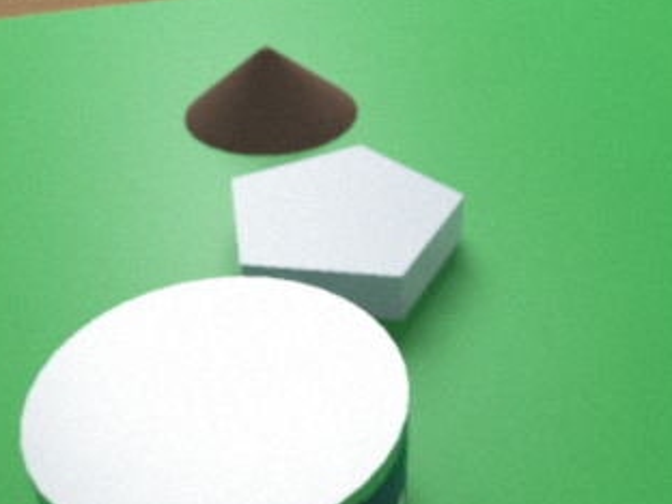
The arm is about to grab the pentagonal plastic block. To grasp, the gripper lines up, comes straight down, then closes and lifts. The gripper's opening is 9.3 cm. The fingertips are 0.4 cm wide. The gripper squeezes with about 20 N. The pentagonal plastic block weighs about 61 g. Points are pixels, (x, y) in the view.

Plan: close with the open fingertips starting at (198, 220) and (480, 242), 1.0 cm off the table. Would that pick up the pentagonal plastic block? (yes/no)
yes
